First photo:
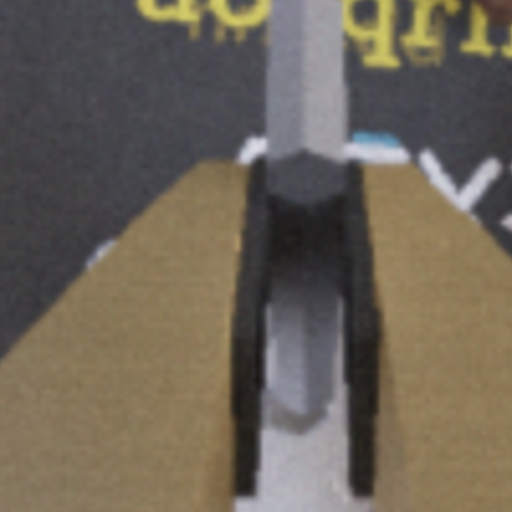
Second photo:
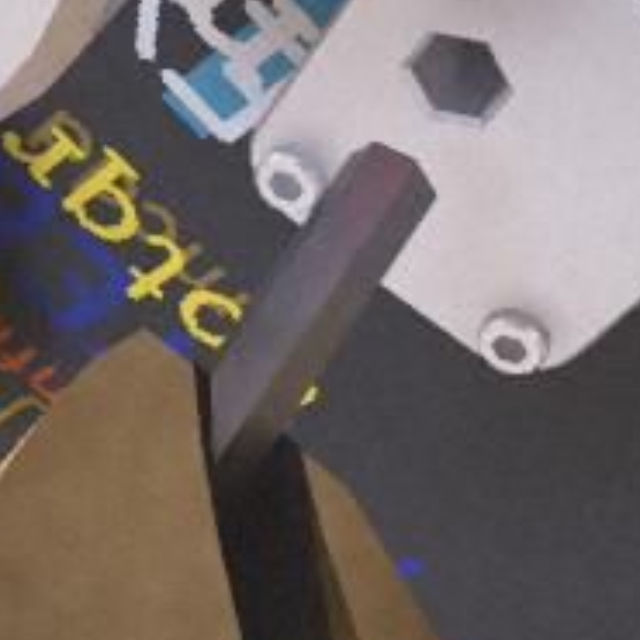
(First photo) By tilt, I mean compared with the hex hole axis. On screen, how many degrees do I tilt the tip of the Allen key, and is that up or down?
21°, up

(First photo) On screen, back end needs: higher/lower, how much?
Lower, 21°

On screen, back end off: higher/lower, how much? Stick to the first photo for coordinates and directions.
Higher, 21°

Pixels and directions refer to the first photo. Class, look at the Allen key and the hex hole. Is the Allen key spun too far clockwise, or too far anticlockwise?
clockwise

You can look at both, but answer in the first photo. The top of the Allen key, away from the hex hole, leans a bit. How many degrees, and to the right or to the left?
3° to the left

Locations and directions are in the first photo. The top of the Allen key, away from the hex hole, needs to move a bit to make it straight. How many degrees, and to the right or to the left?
3° to the right

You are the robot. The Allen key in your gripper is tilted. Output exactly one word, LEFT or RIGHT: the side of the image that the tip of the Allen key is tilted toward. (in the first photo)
RIGHT
